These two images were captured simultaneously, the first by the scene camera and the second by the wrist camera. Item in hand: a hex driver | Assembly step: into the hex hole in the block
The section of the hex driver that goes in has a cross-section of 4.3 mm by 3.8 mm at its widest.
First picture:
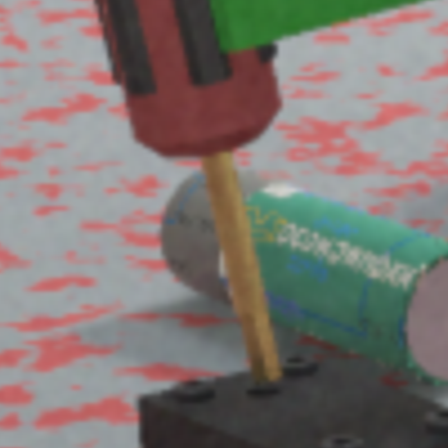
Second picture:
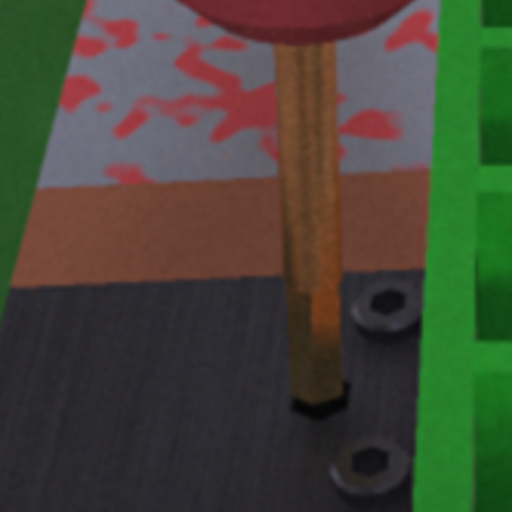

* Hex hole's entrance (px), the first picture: (263, 391)
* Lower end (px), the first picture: (267, 379)
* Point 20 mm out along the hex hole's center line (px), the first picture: (255, 246)
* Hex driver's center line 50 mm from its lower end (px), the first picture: (184, 18)
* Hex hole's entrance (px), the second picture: (320, 397)
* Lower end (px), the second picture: (316, 388)
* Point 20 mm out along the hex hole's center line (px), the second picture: (282, 190)
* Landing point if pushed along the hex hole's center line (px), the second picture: (319, 403)
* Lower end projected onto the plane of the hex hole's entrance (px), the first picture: (268, 390)

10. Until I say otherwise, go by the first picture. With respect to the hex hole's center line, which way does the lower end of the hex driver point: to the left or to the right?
Right

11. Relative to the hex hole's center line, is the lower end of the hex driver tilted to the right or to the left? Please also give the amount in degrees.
Right, 9°

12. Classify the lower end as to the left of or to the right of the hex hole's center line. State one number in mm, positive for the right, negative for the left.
1

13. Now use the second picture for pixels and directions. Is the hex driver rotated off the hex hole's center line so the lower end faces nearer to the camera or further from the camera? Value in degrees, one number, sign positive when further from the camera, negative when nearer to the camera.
-6

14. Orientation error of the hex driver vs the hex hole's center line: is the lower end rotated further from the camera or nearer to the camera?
Nearer
